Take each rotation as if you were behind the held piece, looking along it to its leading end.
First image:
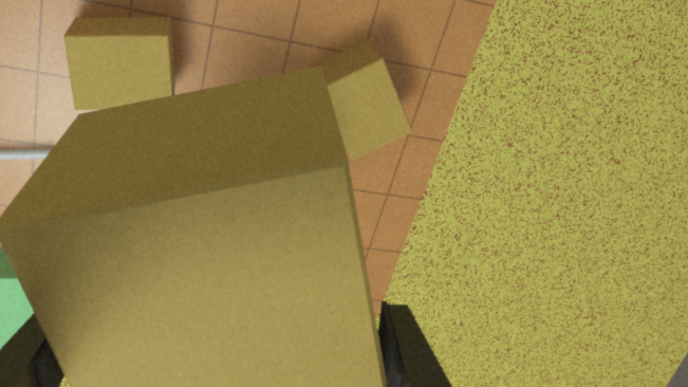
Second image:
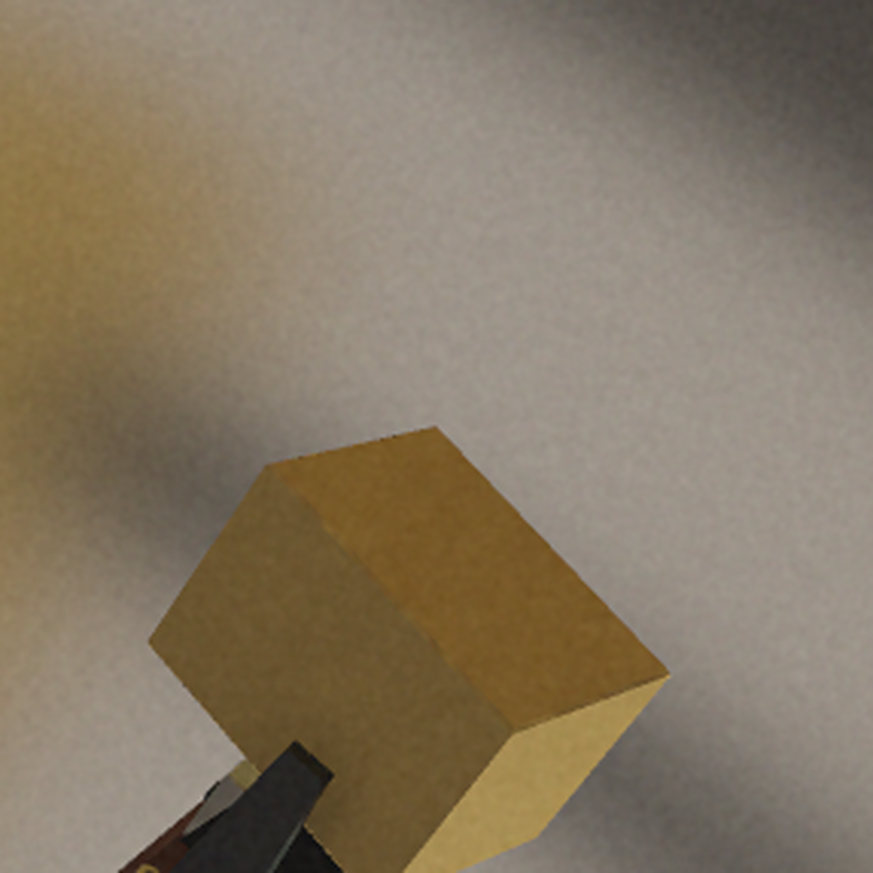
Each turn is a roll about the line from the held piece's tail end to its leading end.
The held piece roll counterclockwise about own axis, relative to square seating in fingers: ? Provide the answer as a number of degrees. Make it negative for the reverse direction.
13.4
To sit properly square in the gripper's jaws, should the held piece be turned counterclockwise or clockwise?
Clockwise
